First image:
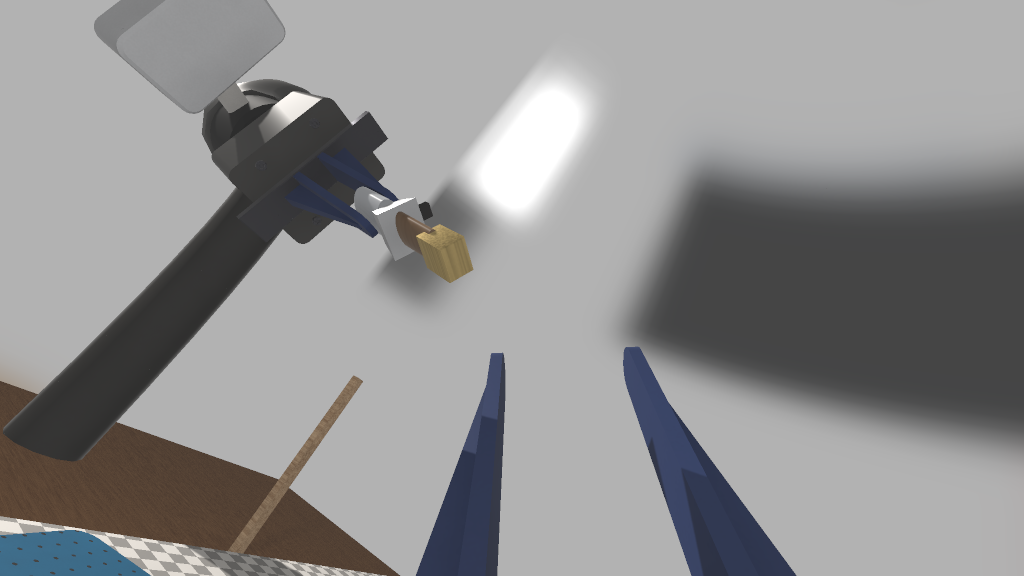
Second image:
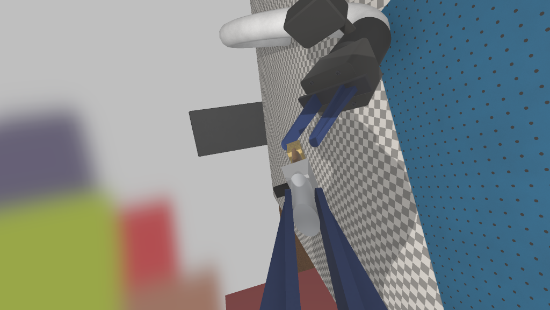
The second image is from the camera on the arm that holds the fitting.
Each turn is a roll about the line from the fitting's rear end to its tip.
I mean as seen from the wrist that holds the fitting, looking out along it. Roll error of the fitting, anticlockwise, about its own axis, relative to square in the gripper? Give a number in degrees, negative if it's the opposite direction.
18.1
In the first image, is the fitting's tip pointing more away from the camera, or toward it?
toward
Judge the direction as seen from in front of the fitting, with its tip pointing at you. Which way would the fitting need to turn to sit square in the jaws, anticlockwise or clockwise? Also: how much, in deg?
anticlockwise, 18.1°
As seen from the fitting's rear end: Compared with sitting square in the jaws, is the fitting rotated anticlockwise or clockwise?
anticlockwise
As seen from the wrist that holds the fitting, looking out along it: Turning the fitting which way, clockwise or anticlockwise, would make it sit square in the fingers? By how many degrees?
clockwise, 18.1°
